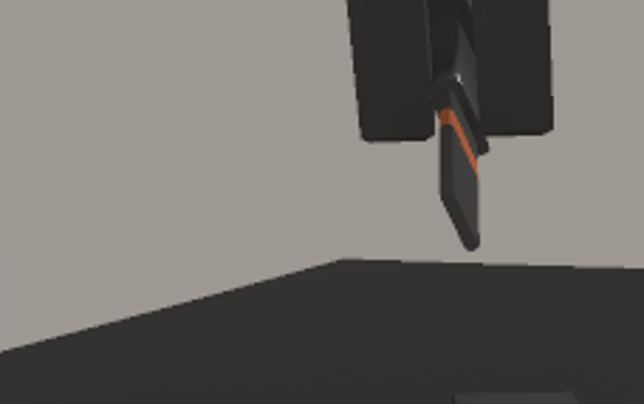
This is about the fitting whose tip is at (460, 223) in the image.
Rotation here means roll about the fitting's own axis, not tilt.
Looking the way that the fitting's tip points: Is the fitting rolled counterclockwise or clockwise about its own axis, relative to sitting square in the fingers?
clockwise
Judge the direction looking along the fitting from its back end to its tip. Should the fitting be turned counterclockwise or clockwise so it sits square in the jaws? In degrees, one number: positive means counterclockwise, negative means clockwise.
14.8
